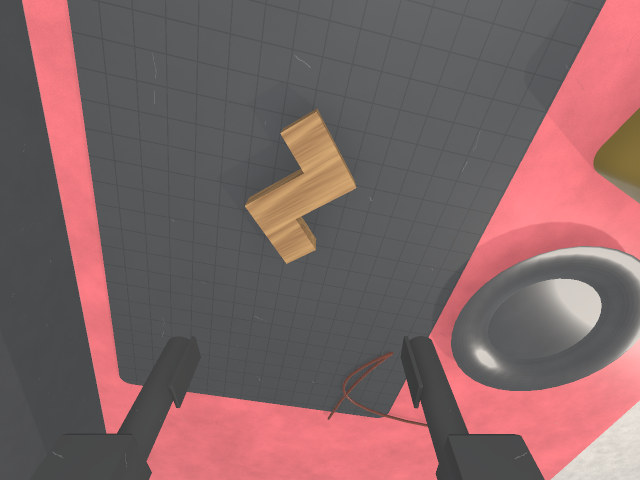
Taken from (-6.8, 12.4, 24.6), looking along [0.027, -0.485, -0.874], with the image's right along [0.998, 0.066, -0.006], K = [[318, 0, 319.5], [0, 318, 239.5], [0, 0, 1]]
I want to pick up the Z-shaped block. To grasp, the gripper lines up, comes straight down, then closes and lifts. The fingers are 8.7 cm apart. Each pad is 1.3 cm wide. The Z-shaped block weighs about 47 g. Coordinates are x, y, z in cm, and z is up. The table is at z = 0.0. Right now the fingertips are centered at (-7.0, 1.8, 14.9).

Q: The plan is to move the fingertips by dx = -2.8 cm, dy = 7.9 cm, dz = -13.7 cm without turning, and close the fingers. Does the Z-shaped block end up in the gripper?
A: No.

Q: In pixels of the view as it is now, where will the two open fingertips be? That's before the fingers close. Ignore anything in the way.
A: (211, 105) and (338, 104)

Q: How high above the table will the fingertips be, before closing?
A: 1.2 cm
